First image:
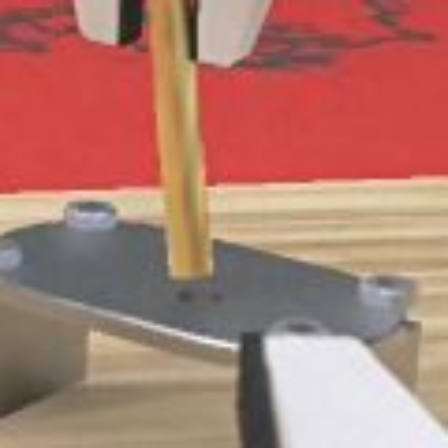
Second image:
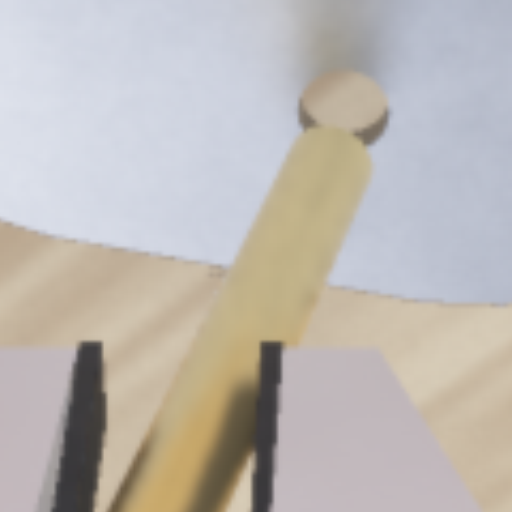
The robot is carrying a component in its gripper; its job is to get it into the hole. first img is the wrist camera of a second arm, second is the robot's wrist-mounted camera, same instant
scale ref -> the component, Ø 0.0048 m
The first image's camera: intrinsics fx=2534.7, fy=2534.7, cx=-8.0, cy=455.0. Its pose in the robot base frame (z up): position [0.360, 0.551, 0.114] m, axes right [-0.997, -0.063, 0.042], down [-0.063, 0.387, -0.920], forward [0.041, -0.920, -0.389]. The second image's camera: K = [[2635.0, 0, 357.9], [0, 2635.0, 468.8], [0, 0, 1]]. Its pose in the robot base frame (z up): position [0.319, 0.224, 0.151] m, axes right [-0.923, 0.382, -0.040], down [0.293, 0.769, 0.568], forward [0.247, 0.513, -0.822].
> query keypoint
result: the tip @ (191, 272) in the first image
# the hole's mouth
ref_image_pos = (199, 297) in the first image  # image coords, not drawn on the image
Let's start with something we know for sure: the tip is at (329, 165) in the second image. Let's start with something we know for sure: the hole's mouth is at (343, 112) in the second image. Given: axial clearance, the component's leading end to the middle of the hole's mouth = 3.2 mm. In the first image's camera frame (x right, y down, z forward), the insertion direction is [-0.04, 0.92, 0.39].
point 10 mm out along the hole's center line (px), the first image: (206, 211)
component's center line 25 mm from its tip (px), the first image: (172, 47)
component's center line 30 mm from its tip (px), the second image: (187, 470)
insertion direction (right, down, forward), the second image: [0.04, -0.57, 0.82]
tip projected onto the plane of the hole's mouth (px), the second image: (332, 137)
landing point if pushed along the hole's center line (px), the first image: (189, 300)
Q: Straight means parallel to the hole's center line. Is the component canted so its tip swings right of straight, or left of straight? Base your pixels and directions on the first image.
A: Right
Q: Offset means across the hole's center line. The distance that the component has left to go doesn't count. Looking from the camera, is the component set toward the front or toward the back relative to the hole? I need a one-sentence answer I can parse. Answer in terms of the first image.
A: It is set toward the front.
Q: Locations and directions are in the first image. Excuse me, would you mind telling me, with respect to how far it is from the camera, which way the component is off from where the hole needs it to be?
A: Too near the camera
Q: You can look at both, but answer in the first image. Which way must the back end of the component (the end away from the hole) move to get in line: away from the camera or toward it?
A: Toward it
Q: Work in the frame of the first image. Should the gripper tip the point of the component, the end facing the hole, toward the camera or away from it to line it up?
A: Away from it
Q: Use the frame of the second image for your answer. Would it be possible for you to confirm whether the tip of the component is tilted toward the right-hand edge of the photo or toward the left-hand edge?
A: It is tilted toward the right-hand edge.
